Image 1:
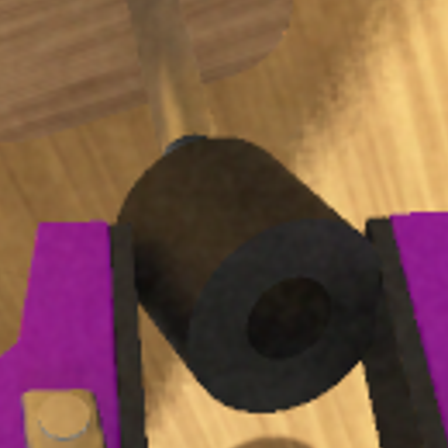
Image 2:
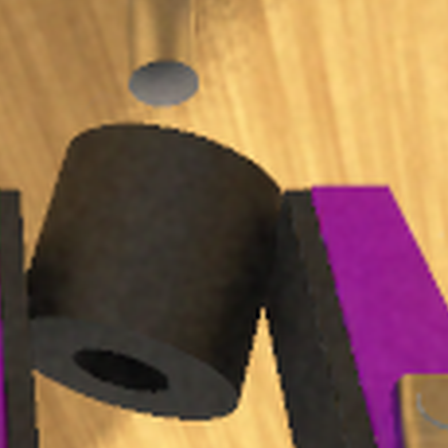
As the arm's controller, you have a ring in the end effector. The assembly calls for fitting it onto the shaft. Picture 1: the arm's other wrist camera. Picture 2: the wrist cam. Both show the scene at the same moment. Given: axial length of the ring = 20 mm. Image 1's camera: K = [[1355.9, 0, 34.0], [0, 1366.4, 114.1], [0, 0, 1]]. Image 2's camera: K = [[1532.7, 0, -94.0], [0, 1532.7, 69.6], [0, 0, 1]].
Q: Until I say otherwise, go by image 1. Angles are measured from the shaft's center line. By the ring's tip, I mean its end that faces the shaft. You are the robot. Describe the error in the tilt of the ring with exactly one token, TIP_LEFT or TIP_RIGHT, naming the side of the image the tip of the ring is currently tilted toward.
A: TIP_LEFT
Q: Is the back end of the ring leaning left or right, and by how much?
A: Right, 17°
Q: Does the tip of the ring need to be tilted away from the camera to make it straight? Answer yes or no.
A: no
